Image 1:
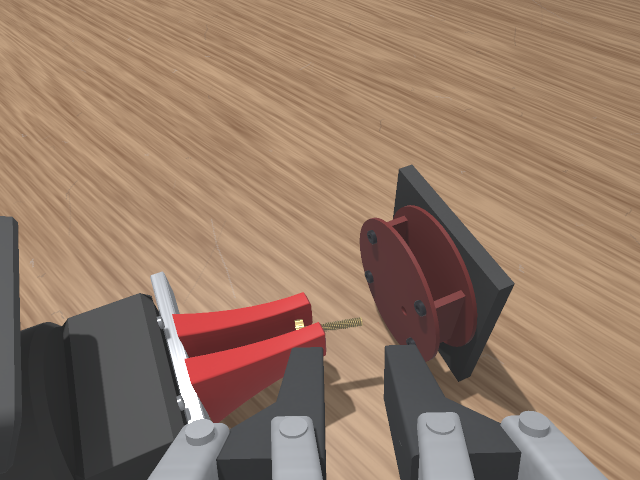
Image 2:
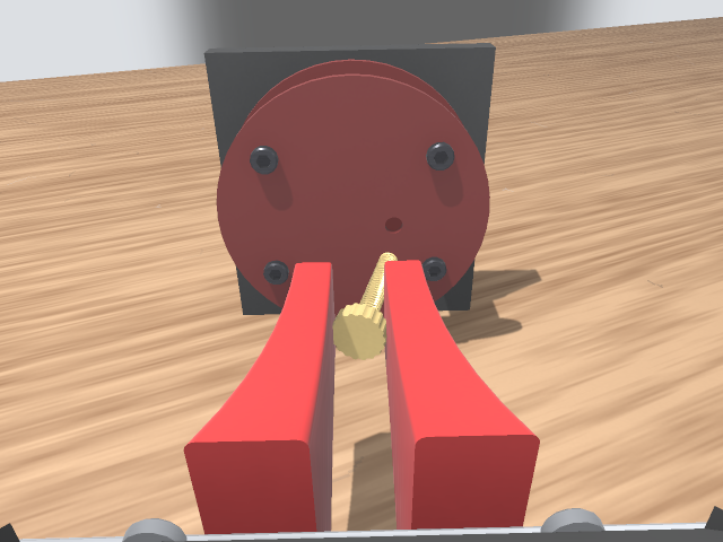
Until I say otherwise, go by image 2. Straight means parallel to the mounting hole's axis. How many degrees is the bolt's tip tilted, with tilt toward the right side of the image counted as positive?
14°

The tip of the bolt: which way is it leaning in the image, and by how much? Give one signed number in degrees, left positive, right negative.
-14°

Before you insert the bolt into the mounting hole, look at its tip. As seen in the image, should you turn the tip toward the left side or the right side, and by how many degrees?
The left side, 14 degrees

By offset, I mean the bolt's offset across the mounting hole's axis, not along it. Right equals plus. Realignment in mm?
2 mm

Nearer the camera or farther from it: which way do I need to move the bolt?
Farther from it.

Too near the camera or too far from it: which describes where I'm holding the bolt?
Too near the camera.

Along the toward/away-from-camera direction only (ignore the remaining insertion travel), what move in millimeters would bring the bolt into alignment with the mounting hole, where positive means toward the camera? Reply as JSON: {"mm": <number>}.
{"mm": -1}
